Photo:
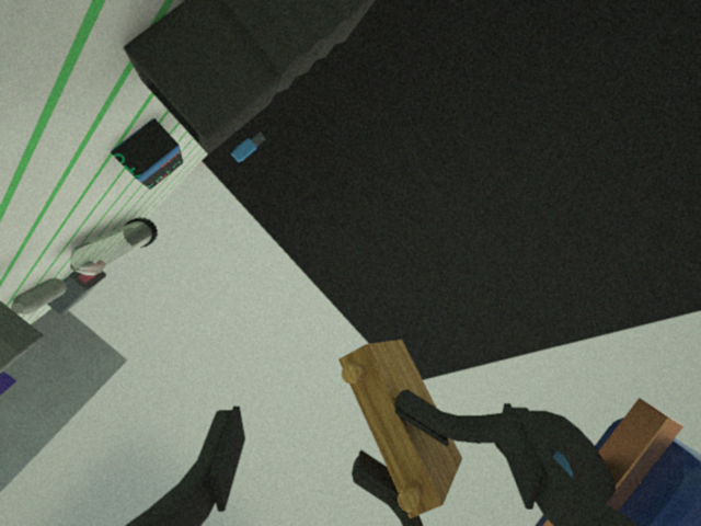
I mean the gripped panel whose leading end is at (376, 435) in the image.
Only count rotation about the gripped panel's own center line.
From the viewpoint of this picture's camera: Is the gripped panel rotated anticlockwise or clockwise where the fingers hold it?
clockwise
